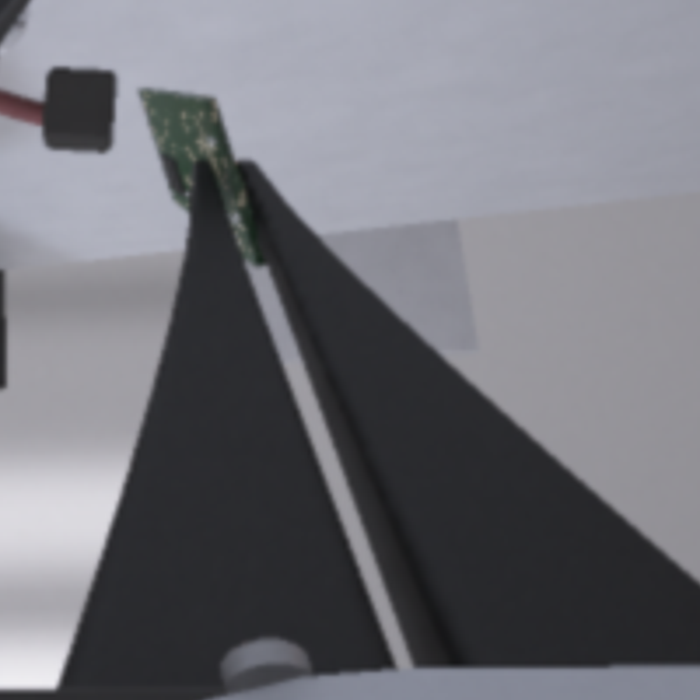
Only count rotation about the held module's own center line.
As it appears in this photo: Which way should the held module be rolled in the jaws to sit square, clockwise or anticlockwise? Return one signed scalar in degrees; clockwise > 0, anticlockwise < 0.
18.8
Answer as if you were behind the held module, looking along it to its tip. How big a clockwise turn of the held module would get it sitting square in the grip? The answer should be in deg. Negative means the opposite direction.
18.8
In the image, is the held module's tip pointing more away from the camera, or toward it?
away
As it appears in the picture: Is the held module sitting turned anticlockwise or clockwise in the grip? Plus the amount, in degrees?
18.8° anticlockwise
